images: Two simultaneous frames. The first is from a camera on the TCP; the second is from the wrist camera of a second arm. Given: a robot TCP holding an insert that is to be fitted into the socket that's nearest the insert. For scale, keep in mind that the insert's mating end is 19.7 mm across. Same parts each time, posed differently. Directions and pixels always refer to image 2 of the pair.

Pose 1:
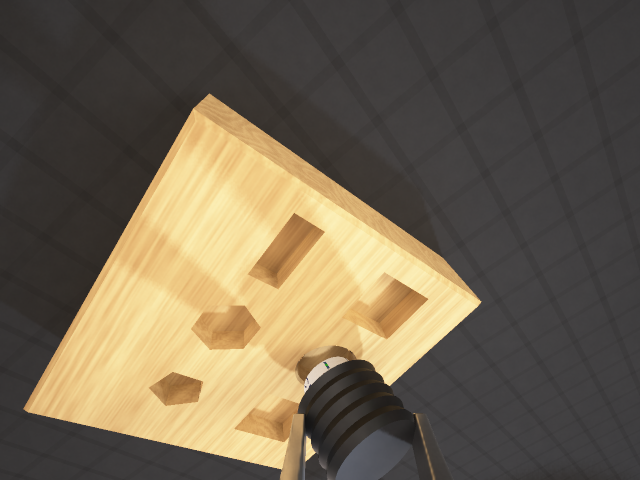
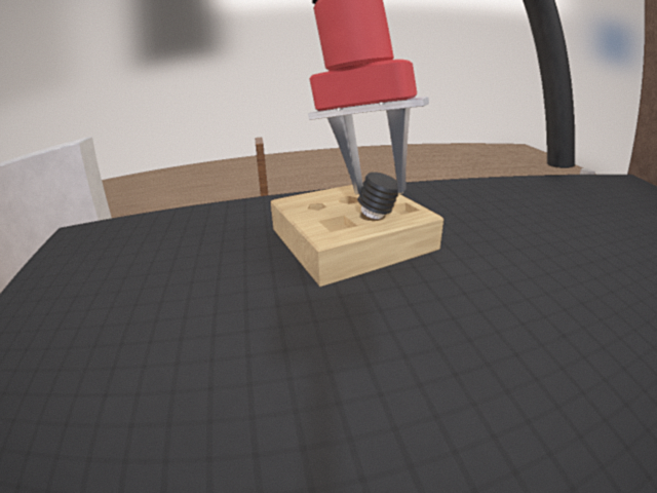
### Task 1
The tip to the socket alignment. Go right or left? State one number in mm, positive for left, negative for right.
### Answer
-0.5
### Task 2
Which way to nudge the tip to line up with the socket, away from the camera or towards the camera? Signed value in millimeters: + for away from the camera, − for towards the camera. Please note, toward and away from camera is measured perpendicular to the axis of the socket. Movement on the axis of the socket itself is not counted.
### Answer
0.8
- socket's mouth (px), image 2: (372, 215)
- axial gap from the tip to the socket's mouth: 3.1 mm

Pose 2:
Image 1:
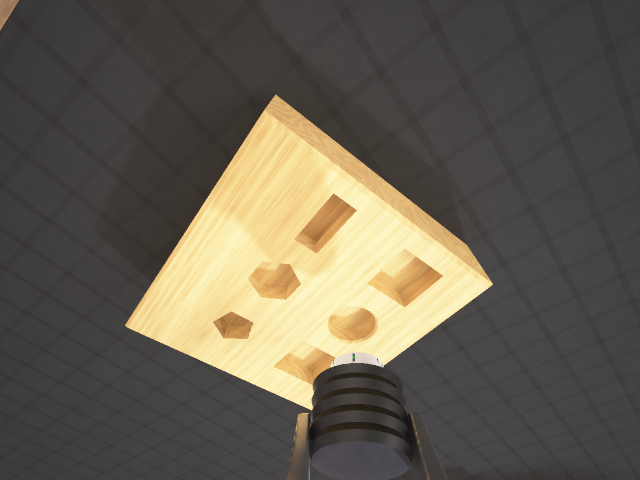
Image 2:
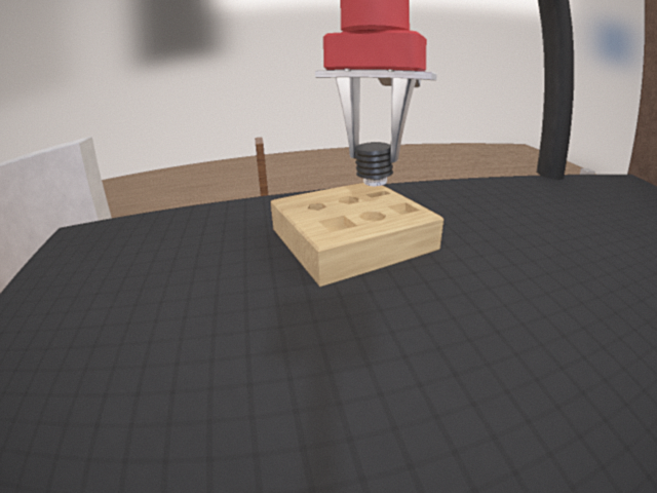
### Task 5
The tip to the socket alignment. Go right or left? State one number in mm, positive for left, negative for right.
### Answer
1.8
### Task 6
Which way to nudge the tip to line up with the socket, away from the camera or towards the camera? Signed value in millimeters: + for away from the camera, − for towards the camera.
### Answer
-7.1
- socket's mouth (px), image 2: (372, 215)
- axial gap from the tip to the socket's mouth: 27.7 mm

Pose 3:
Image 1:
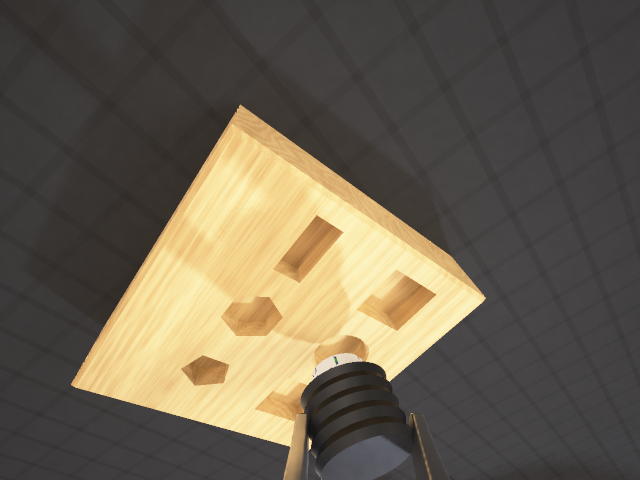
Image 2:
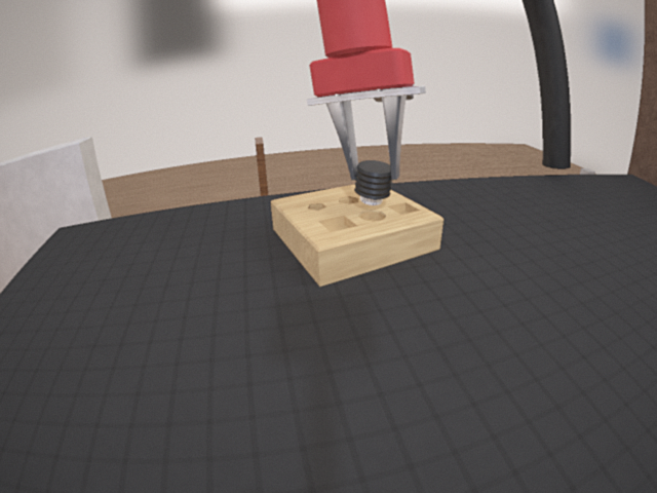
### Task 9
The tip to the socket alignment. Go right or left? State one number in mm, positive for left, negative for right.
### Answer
-1.2
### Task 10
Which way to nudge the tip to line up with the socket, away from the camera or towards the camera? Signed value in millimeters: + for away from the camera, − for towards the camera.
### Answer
-6.9
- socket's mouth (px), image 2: (372, 215)
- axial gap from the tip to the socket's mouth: 11.2 mm

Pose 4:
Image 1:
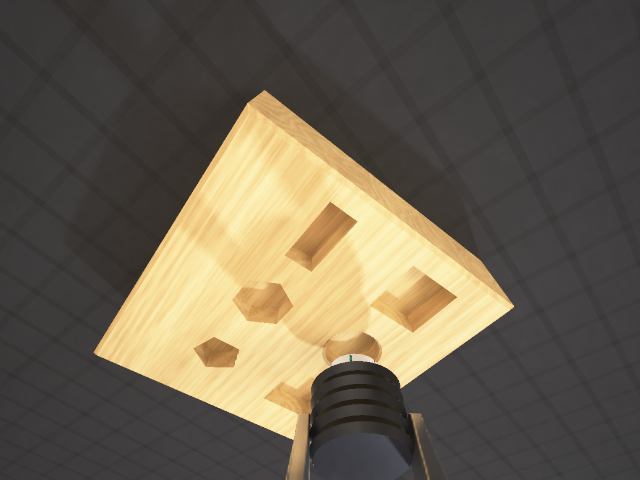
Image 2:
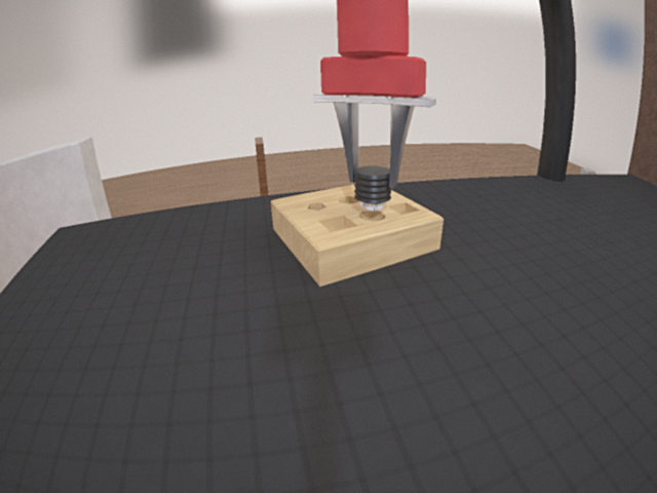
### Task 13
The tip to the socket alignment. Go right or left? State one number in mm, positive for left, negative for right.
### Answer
0.0
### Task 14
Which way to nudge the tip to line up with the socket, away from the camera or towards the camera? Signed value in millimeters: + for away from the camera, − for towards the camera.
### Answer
0.0
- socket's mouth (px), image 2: (372, 215)
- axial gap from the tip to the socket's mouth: 8.5 mm

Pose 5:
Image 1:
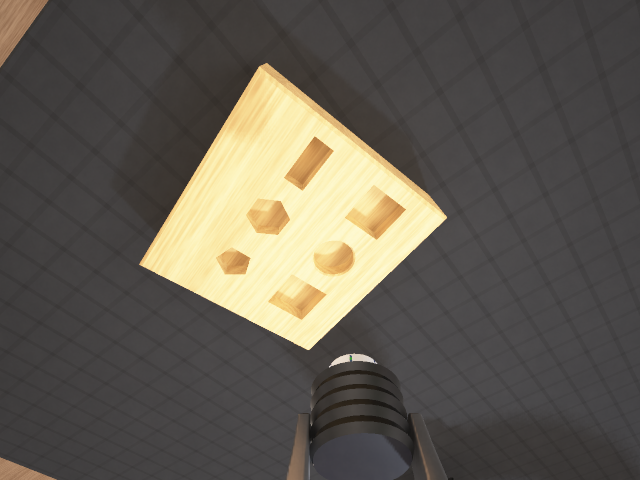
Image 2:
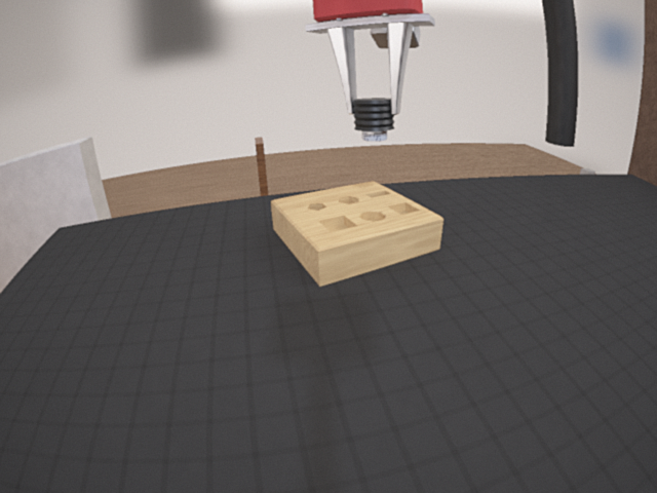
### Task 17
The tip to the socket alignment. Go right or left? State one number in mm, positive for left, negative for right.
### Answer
0.9
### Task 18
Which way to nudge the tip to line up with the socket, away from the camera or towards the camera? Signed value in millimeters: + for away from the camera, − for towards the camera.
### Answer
6.5
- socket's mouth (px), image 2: (372, 215)
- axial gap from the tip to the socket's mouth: 67.2 mm

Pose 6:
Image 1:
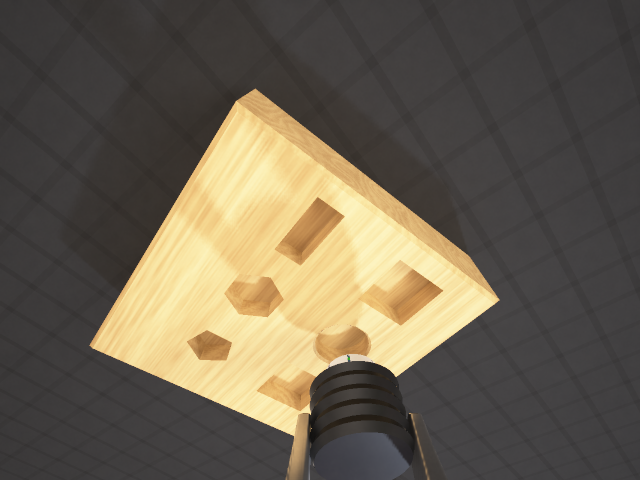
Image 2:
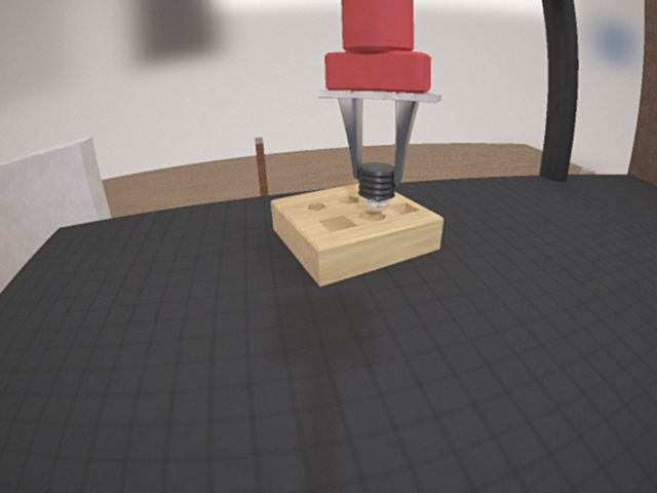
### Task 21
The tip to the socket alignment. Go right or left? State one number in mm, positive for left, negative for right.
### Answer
2.7
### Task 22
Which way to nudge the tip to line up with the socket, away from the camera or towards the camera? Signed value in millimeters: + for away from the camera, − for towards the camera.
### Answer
1.2
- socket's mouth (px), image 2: (372, 215)
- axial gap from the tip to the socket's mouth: 12.0 mm
